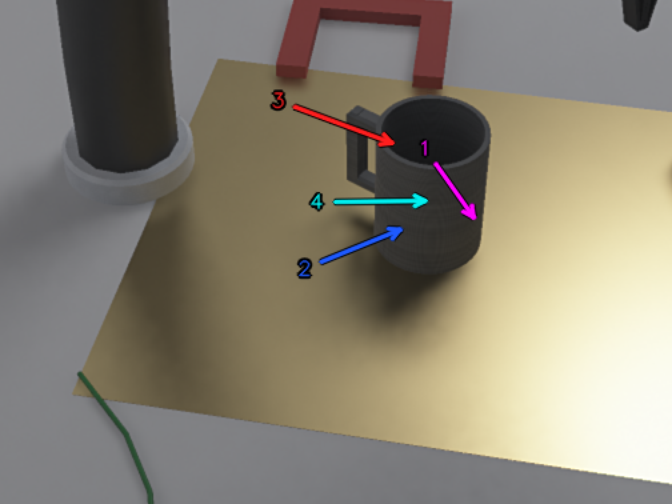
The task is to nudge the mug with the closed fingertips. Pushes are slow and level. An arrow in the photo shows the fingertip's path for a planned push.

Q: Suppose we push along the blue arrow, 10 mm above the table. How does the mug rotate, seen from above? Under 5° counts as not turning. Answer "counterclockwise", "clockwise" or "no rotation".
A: no rotation

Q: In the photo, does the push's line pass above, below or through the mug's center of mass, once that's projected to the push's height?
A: Through it

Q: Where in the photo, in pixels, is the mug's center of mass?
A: [421, 187]

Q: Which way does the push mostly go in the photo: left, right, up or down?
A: right

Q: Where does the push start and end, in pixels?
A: From [321, 261] to [400, 229]
